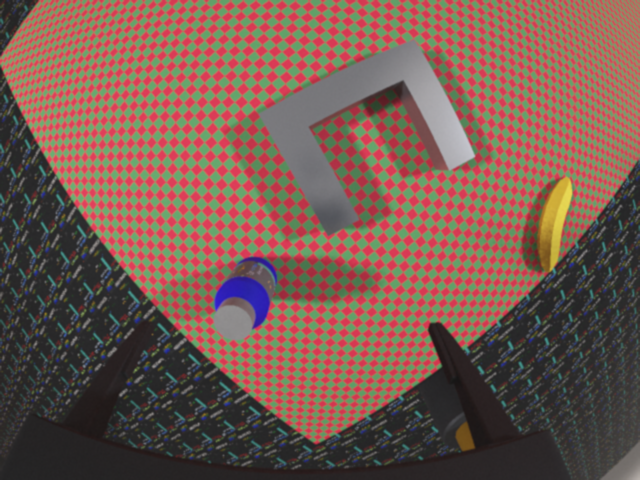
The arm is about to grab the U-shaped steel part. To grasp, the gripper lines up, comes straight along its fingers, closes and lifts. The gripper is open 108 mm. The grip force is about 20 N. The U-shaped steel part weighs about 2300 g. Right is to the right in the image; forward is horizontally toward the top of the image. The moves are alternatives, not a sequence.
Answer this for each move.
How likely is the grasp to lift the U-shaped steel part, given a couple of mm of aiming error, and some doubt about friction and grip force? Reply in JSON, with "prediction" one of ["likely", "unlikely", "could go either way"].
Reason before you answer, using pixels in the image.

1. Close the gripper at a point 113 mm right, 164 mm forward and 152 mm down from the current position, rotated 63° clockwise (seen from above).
Open fingertips: (401, 4) and (458, 108)
Their height above the table: 27 mm
Way in: clear.
Between the pads: nothing. They close 4 mm to the side of it.
Answer: {"prediction": "unlikely"}

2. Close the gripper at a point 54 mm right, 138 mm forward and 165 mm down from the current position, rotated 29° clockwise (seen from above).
Open fingertips: (308, 50) and (415, 110)
Their height above the table: 14 mm
Way in: a finger hits the U-shaped steel part at (422, 115).
Answer: {"prediction": "unlikely"}
